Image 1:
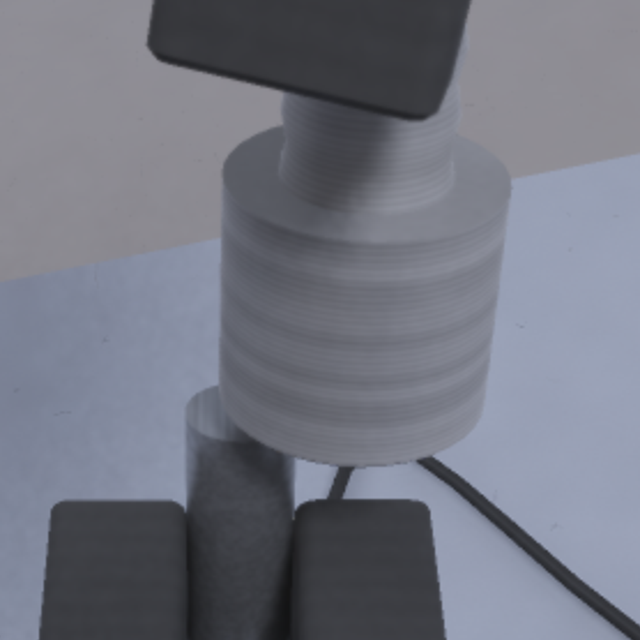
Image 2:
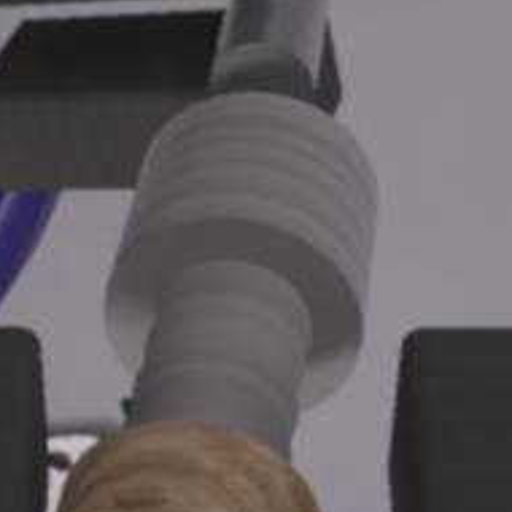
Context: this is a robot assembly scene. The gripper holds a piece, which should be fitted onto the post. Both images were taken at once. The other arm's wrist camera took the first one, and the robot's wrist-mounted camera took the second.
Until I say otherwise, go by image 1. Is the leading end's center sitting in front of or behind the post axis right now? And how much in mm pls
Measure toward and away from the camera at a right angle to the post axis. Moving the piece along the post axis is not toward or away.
in front, 1.0 mm
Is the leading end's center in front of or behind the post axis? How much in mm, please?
in front, 1.0 mm
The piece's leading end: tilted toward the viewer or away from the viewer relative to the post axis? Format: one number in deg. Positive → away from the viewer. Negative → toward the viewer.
1
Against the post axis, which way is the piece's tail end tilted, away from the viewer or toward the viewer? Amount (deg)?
toward, 1 degree
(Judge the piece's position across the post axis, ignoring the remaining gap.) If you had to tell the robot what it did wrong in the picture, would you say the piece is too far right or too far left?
I'd say it's too far right.
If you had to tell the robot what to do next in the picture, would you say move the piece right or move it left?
I'd say move it left.
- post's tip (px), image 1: [241, 411]
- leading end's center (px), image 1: [350, 393]
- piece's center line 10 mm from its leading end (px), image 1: [360, 255]
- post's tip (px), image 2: [261, 89]
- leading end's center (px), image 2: [259, 193]
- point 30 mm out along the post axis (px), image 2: [212, 352]
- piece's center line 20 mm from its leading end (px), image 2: [222, 370]
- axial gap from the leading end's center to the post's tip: 2.2 mm
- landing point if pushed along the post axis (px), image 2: [262, 176]
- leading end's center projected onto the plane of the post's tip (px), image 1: [349, 422]
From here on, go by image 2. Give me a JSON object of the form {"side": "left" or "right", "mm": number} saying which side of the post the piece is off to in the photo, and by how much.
{"side": "right", "mm": 1.1}
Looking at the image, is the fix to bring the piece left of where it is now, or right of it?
The fix is to bring it left.
